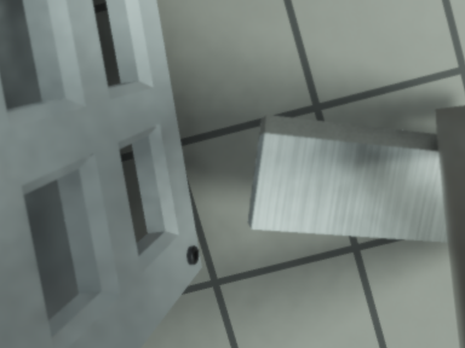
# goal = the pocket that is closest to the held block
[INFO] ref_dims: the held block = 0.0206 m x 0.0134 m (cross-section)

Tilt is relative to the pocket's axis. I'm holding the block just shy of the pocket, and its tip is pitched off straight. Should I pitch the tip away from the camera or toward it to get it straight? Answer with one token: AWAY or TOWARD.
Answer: AWAY

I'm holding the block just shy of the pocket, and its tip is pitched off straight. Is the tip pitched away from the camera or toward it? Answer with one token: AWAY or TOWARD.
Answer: TOWARD

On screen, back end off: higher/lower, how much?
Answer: Lower, 13°

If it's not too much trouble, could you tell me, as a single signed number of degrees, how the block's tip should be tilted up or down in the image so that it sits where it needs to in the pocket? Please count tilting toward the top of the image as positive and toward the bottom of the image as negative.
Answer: -13°

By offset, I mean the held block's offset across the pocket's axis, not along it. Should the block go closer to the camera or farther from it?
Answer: Closer

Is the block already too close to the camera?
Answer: No

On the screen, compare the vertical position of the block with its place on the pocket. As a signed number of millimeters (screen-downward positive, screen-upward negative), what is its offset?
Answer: -2 mm

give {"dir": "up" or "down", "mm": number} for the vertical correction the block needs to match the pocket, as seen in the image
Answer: {"dir": "down", "mm": 2}
